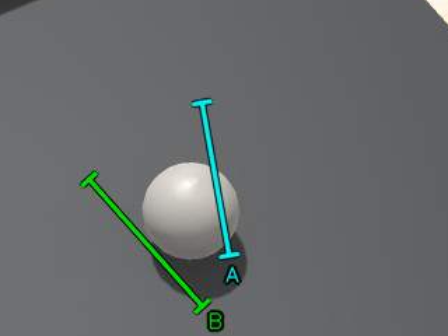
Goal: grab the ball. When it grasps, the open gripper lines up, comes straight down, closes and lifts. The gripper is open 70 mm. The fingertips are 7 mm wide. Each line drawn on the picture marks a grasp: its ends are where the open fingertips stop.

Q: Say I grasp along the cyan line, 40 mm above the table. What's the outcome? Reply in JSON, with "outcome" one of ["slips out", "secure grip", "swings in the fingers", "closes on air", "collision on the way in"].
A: {"outcome": "closes on air"}
